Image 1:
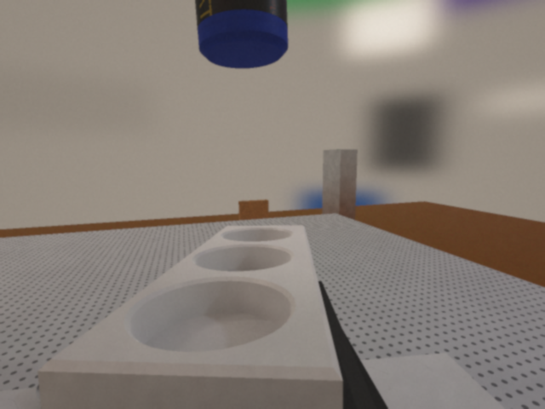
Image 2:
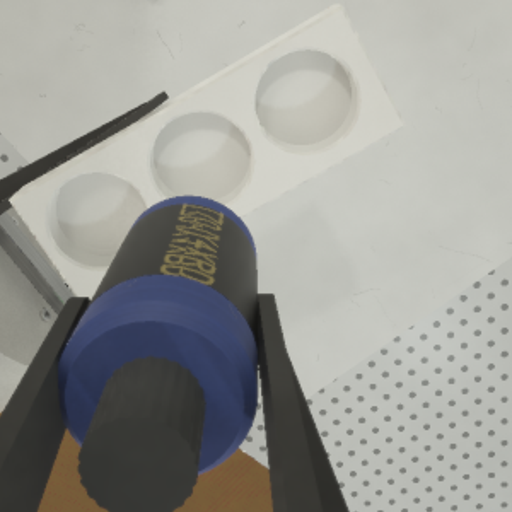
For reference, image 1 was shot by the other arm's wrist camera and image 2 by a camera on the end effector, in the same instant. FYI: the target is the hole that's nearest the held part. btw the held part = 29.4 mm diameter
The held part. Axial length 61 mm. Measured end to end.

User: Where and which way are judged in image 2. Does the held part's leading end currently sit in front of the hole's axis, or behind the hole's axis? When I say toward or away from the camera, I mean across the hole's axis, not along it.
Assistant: Behind
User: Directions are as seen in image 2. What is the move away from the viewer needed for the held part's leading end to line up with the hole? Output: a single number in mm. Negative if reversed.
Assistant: -2.6
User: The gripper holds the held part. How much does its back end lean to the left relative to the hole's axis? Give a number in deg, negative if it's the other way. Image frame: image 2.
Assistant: 3
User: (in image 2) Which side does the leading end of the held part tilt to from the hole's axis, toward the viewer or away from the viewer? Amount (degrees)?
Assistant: 1 degree toward
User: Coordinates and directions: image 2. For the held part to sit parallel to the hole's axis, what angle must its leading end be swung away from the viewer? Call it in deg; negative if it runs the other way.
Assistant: 1
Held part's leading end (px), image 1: (244, 56)
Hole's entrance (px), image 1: (244, 255)
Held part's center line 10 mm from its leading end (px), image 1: (242, 24)
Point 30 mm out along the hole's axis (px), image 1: (241, 171)
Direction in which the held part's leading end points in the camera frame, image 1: [0.05, 0.99, 0.14]
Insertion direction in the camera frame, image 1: [0.02, 1.00, 0.09]
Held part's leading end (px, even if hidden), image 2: (191, 255)
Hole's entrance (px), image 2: (200, 162)
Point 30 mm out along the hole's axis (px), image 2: (197, 190)
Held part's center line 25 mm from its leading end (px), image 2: (176, 313)
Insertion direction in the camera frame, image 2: [-0.02, -0.20, 0.98]
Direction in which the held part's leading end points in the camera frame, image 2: [0.03, -0.20, 0.98]
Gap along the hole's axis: 68.0 mm
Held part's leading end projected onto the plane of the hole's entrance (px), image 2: (201, 170)
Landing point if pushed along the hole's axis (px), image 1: (249, 256)
